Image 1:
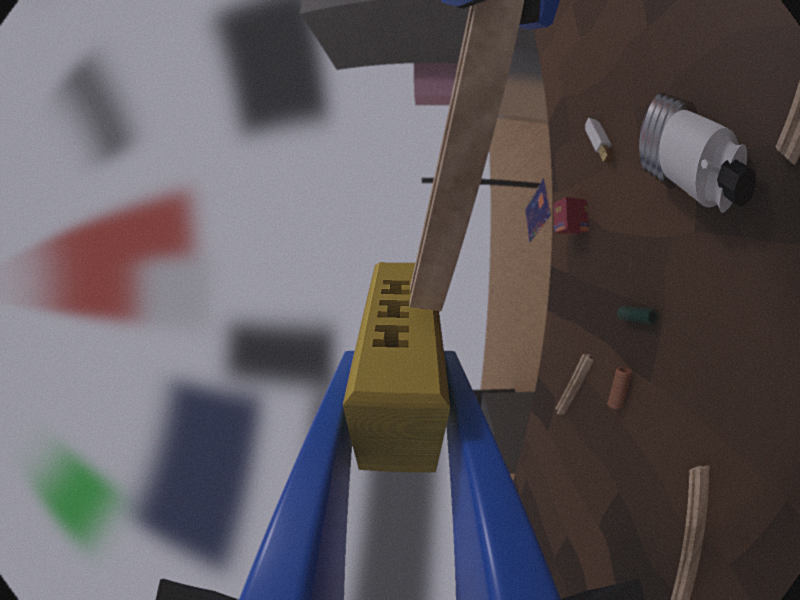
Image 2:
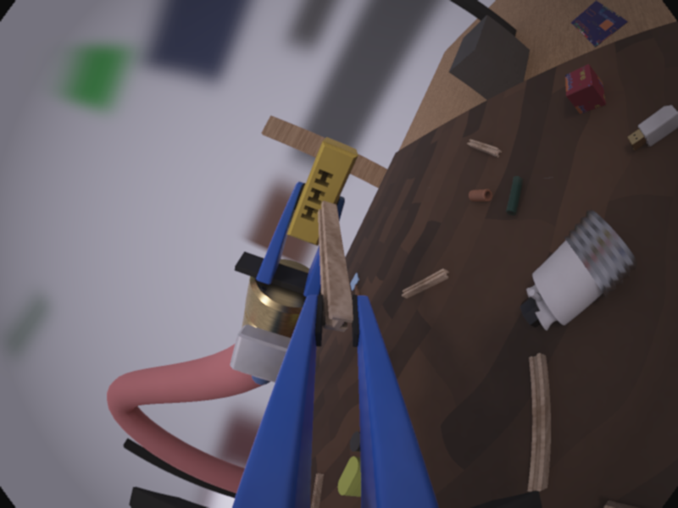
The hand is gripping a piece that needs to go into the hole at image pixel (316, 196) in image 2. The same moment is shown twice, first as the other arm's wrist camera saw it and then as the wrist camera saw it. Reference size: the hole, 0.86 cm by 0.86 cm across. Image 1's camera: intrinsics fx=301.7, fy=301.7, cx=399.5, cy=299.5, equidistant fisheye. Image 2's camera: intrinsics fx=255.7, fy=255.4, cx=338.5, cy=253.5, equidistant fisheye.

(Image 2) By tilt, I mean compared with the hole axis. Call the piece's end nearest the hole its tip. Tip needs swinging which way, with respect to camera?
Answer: Away from the camera.
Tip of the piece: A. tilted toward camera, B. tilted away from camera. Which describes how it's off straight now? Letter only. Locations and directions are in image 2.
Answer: A
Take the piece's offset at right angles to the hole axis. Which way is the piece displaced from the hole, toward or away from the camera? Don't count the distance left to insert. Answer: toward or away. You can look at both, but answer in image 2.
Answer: away
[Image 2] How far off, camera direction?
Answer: 3.7 mm too far from the camera.
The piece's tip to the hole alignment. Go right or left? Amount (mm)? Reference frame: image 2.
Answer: 8.0 mm left
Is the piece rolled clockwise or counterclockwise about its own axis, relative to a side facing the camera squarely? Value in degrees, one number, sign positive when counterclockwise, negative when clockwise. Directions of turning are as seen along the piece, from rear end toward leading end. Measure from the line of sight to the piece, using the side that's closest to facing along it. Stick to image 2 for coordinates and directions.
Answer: -26
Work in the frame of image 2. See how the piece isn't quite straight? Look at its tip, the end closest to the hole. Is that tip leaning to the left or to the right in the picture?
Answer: Left
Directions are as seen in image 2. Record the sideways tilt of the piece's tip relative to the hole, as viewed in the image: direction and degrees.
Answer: Left, 9°
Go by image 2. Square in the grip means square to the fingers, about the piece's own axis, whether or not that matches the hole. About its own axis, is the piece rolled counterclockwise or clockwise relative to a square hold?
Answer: clockwise
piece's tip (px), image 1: (424, 300)
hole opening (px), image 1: (393, 308)
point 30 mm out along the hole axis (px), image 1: (392, 202)
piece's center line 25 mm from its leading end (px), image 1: (447, 212)
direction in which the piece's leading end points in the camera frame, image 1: [-0.16, 0.77, 0.62]
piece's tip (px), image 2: (327, 208)
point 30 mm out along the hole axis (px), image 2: (309, 214)
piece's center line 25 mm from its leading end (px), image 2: (329, 231)
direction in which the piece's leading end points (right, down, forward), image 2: [-0.08, -0.62, 0.78]
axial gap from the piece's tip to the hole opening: 4.6 mm
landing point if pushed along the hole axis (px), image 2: (327, 205)
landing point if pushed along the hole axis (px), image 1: (424, 314)
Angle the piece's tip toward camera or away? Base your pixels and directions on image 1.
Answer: toward
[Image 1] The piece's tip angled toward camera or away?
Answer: away
